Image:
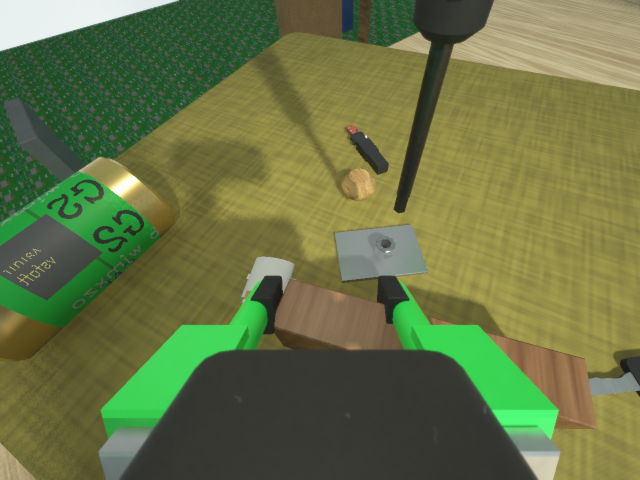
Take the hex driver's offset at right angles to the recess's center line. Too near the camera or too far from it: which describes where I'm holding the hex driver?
Too near the camera.

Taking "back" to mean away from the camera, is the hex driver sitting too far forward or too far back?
too far forward

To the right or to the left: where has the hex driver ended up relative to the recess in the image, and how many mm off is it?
To the right, 3 mm

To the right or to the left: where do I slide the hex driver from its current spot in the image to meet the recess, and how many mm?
To the left, 3 mm

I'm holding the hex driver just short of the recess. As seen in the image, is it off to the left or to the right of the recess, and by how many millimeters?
To the right, 3 mm
